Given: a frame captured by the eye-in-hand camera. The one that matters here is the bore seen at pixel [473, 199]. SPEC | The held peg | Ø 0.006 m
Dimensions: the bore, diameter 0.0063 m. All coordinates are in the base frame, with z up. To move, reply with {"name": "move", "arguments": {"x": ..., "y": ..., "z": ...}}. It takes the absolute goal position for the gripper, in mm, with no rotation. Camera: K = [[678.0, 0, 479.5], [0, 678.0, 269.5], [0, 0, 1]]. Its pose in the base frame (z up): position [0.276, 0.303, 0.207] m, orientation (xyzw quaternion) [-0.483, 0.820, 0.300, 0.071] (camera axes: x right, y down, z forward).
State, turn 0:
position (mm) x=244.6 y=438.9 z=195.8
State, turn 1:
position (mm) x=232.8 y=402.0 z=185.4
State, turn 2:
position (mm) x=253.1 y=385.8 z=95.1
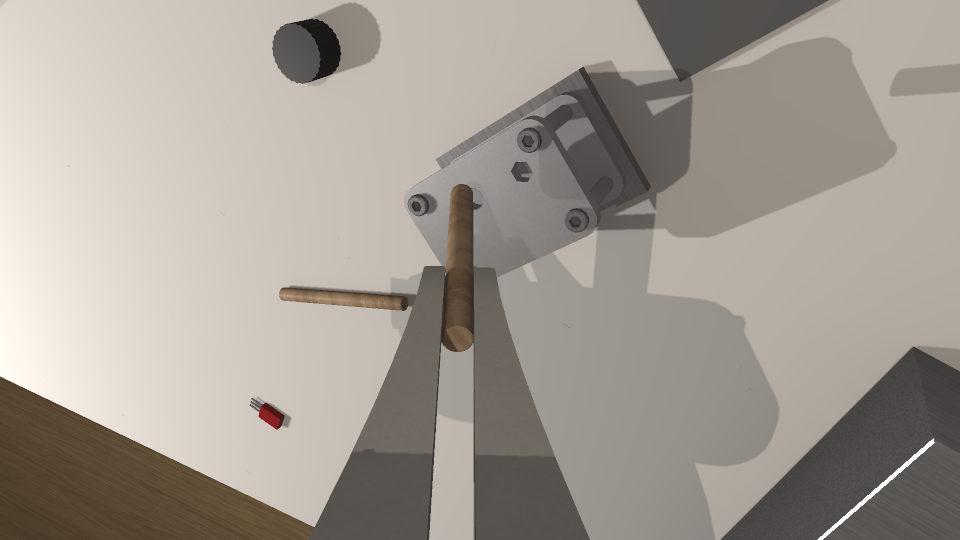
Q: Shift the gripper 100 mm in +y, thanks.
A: {"name": "move", "arguments": {"x": 253.1, "y": 485.8, "z": 95.1}}

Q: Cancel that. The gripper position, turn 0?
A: x=244.6 y=438.9 z=195.8

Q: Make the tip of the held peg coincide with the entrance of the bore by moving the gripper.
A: {"name": "move", "arguments": {"x": 248.9, "y": 394.1, "z": 78.4}}
